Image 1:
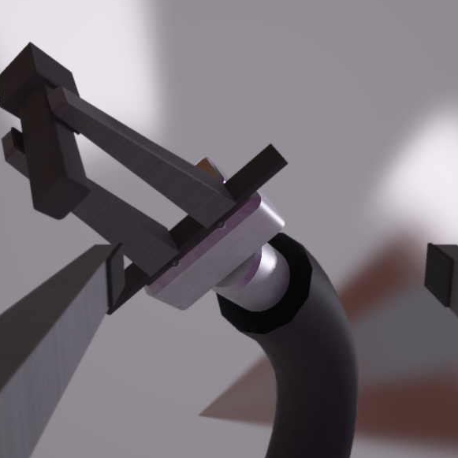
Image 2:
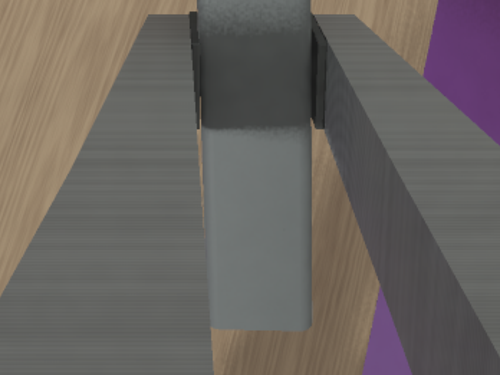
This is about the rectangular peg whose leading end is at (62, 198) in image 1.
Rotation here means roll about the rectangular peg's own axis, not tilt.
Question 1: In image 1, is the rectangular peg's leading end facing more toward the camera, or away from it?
toward

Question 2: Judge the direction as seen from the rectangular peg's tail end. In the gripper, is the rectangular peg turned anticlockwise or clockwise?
clockwise

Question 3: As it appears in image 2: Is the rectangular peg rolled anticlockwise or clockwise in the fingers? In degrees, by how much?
4.2° clockwise

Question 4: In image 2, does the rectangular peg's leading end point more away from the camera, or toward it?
away
